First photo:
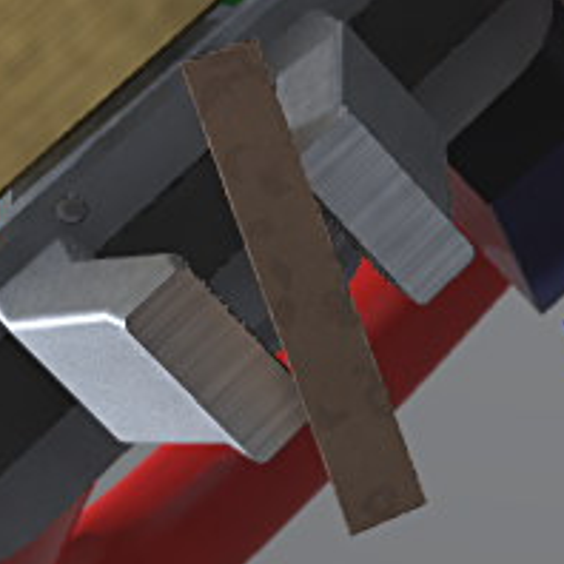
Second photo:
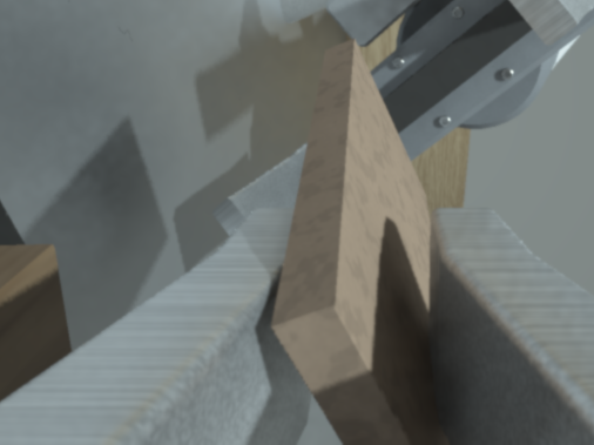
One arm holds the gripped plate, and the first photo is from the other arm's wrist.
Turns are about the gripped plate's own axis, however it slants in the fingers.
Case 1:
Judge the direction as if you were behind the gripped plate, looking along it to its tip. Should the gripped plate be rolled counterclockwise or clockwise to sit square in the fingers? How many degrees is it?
Clockwise, 23.1°
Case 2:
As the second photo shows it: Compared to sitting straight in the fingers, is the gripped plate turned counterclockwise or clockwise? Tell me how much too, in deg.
Counterclockwise, 23.1°
